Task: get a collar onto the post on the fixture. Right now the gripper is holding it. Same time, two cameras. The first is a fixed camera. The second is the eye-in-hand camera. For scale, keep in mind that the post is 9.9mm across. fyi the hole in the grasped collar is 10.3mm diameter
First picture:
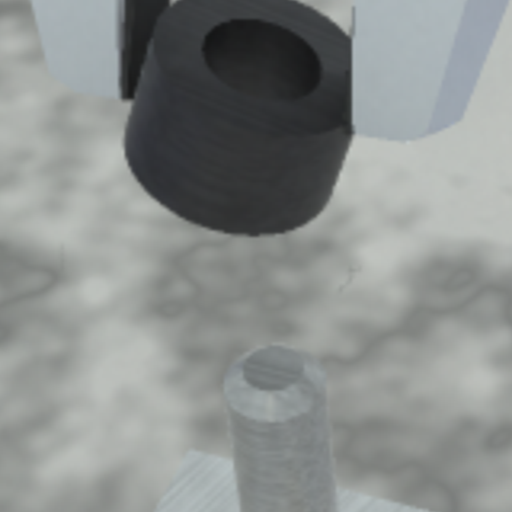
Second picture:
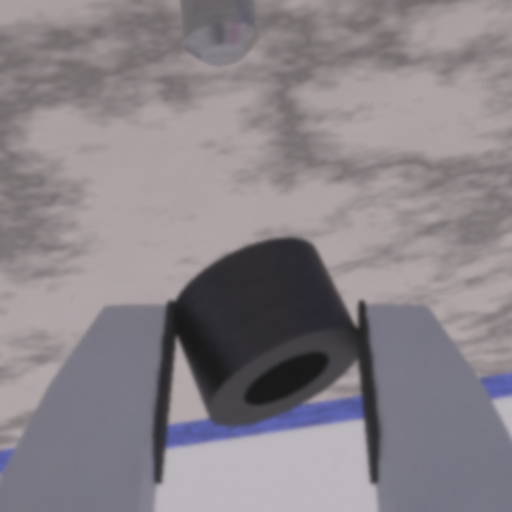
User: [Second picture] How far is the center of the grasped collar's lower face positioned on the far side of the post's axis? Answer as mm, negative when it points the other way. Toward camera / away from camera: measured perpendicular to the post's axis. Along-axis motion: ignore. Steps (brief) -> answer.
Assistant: The second picture: leading end at (244, 285), post at (223, 55)
The first picture: leading end at (229, 161), post at (273, 368)
Let g be the gap along the axis, d the offset away from the second picture's camera, and s the offset to the right in the second picture
s ≈ -0.7 mm
In the second picture it looks 26.4 mm out along the axis: 0.88 g + 0.47 d = 26.4
In the first picture it looks 18.1 mm out along the axis: 0.68 g - 0.65 d - 0.35 s = 18.1
Solving: g = 28.7 mm, d = 2.5 mm
Answer: 2.5
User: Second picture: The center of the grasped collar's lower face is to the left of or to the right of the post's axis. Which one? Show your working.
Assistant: Leading end at (244, 285), post at (223, 55)
Gap along the axis ≈ 28.7 mm
Pushed straight on, it lands at (219, 64)
Its miss has a component of 5.4 px left
Scale that way ≈ 7.77 px/mm
Offset = 5.4 / 7.77 = 0.7 mm
Answer: left
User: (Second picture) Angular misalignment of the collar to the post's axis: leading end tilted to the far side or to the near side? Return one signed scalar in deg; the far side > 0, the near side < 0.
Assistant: 8
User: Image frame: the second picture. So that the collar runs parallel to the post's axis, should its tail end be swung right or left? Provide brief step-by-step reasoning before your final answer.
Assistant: Leading end at (244, 285)
10 mm back along its center line: (280, 363)
If it were straight, that would be at (255, 375)
The difference has a component of 26.3 px right
At about 9.08 px/mm, that's 26.3 / 9.08 = 2.9 mm
Its tail end leans asin(2.9 / 10) = 17° that way, so its leading end points left
Answer: left
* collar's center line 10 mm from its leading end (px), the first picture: (257, 75)
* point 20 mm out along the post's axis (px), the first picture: (256, 217)
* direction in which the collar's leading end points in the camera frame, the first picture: [-0.30, 0.72, 0.63]
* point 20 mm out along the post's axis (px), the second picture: (241, 204)
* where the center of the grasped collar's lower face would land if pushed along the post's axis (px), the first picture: (256, 384)
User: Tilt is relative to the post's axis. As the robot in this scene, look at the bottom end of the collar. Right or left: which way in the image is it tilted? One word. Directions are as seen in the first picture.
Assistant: left
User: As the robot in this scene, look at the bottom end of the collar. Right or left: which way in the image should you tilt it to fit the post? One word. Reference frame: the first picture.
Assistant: right
